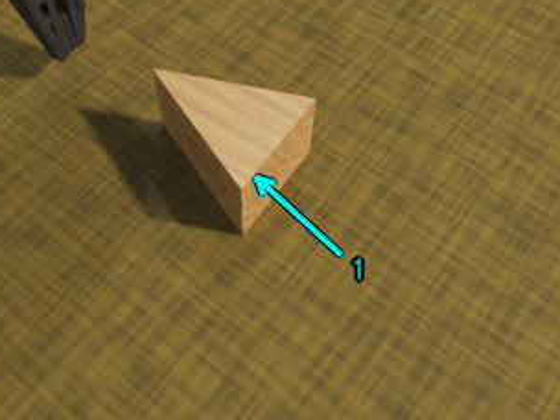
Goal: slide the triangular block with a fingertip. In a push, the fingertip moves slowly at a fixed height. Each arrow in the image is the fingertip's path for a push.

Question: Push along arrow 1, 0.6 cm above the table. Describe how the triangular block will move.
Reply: It slides along with almost no turn.
